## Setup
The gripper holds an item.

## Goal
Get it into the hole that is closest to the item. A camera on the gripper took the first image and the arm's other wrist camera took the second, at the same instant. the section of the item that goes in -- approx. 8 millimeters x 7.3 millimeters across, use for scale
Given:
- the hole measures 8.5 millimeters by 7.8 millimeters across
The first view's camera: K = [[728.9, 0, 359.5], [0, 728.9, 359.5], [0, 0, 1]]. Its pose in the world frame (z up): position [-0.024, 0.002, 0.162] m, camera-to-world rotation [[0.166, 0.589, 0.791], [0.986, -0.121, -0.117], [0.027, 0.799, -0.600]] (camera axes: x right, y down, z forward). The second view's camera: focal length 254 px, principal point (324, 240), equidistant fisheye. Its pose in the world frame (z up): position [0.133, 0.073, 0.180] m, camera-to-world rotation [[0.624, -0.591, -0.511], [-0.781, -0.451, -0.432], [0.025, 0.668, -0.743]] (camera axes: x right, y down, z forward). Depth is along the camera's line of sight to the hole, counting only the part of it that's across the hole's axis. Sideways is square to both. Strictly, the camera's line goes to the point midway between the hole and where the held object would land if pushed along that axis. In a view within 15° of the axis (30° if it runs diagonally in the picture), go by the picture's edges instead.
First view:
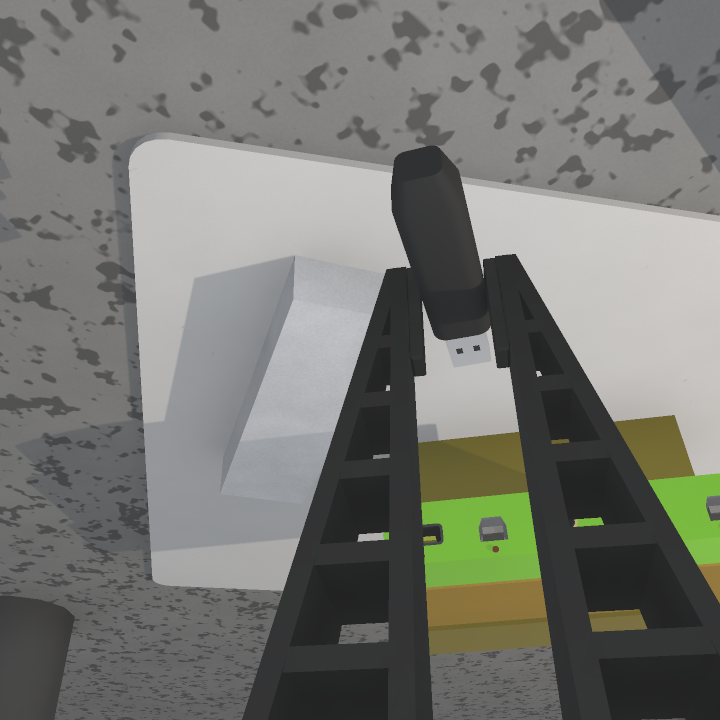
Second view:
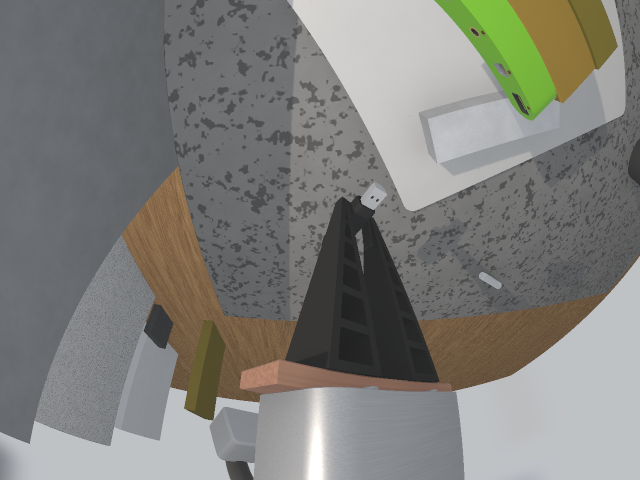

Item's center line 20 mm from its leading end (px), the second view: (357, 213)
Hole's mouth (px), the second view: (501, 69)

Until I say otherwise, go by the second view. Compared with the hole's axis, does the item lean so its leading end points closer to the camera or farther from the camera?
Closer

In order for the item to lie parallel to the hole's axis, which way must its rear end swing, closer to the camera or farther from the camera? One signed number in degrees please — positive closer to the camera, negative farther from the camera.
3
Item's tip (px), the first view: (471, 351)
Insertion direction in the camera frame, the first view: [0.17, 0.59, 0.79]
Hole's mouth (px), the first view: (492, 528)
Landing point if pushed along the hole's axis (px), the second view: (500, 72)
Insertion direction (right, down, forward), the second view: [0.62, -0.59, -0.51]
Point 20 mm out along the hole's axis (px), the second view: (475, 93)
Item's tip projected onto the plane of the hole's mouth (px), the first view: (484, 523)
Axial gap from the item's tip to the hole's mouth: 89.3 mm
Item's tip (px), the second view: (380, 187)
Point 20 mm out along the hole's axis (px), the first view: (491, 500)
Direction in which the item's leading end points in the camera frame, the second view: [0.53, -0.64, -0.55]

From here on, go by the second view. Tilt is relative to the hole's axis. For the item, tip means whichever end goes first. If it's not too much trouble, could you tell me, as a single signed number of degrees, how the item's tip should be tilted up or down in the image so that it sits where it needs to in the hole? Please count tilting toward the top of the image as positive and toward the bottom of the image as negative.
-6°

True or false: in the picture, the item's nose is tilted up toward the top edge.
True

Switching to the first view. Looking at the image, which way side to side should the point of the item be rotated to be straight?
Left

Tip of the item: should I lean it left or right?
Left.
